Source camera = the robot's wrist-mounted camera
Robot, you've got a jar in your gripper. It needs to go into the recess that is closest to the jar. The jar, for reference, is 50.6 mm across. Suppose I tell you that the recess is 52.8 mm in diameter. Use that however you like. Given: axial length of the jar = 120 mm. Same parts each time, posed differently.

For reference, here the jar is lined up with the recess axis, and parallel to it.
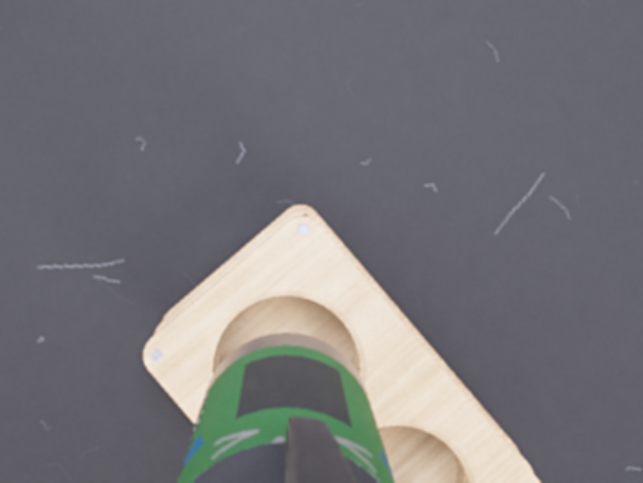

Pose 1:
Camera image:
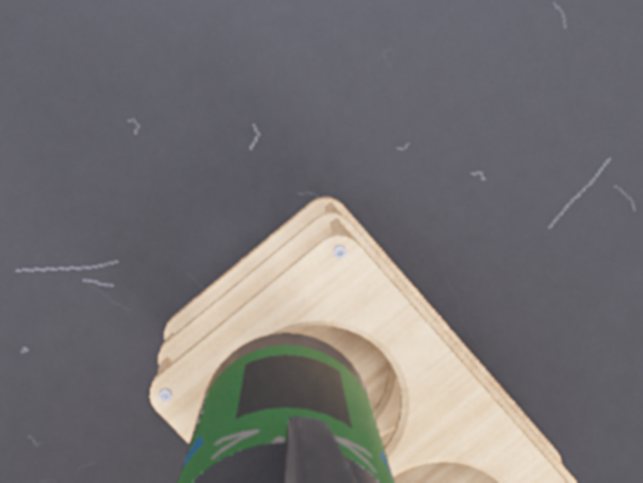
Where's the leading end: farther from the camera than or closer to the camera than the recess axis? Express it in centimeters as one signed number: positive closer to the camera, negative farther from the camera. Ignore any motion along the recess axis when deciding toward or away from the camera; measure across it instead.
0.16
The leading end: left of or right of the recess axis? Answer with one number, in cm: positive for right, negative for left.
-0.96
